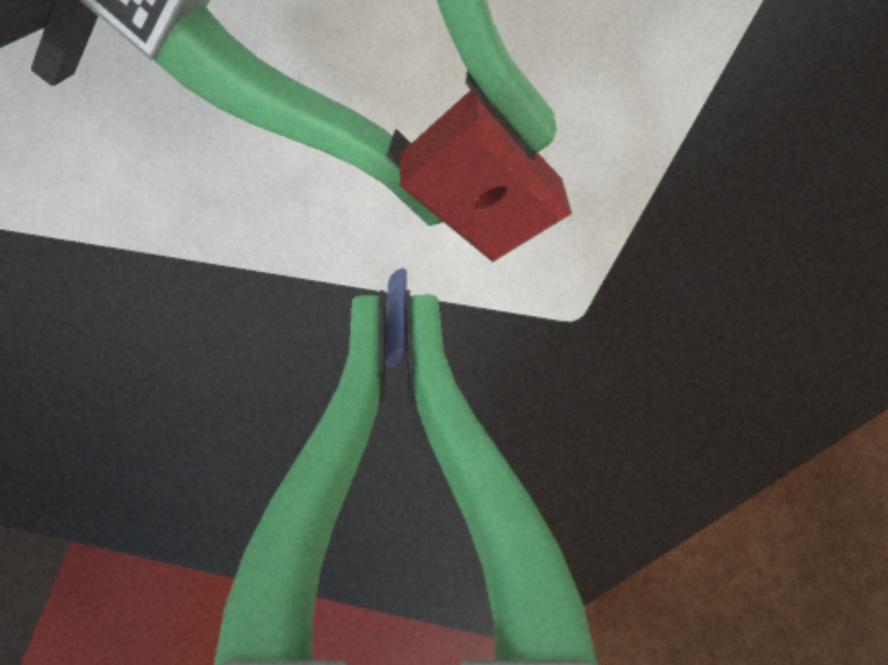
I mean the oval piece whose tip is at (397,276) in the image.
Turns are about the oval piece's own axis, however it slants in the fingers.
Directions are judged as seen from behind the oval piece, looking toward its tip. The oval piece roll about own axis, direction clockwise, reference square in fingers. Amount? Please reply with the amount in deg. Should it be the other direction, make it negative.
+27
